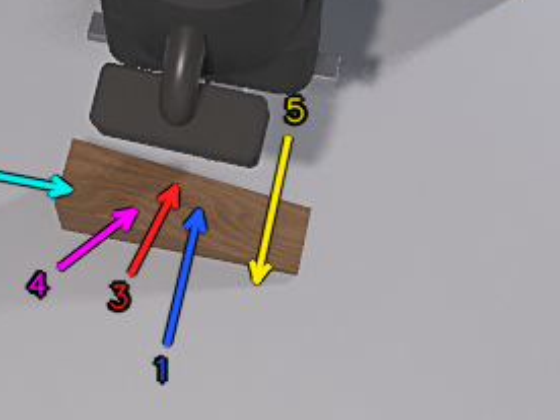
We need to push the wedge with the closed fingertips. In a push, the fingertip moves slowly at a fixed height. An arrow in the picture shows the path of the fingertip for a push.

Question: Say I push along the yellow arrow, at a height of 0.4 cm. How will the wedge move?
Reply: It slides, and turns clockwise by about 35° (seen from above).
